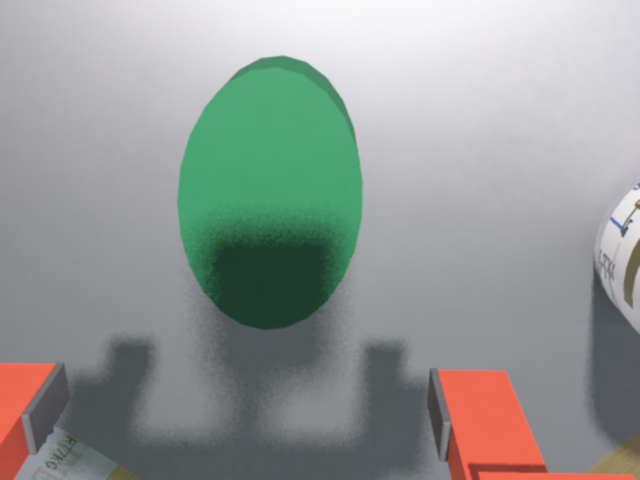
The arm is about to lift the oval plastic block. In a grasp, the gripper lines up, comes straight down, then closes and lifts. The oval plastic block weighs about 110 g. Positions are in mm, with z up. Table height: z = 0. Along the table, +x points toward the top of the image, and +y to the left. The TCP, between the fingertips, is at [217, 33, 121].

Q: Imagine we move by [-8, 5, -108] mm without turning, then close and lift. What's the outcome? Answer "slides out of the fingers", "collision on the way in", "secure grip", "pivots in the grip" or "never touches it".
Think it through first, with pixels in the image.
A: Open fingertips: [167, 224] and [371, 226]
Their height above the table: 13 mm
Way in: clear.
The fingers overlap it by 15 mm from their tips.
Width at the pads: 60 mm
Once gripped, the pads press on it about 5° from head-on.
Weight: about 110 g
Center of mass: [273, 195], 12 mm horizontally from the middle of where it's gripped
The pads can hold that.
Answer: secure grip

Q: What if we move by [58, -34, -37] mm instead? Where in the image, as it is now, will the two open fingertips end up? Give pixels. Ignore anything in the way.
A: [242, 65] and [577, 68]

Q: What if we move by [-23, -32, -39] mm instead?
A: [248, 366] and [519, 370]
